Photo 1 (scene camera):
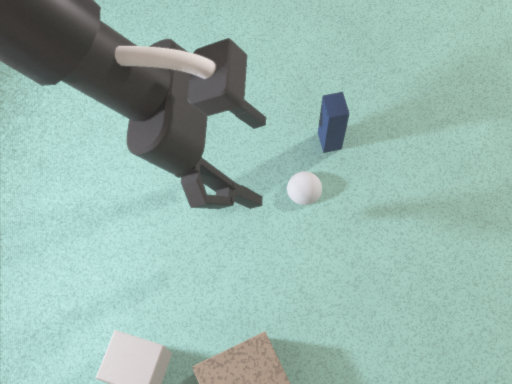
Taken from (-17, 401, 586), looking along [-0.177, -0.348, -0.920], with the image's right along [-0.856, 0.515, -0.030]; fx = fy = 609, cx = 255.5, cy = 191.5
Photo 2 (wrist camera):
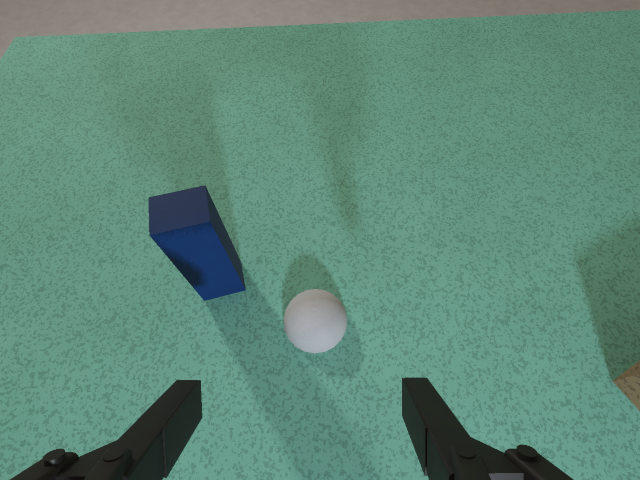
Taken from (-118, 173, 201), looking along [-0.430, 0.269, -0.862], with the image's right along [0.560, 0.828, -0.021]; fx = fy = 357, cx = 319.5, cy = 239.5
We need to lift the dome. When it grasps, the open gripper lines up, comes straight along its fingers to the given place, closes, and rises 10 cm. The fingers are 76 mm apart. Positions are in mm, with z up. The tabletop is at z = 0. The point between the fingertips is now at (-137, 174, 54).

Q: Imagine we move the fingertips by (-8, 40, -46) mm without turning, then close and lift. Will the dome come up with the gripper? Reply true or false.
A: false

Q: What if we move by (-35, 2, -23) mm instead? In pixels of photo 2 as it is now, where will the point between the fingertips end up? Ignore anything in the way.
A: (269, 335)
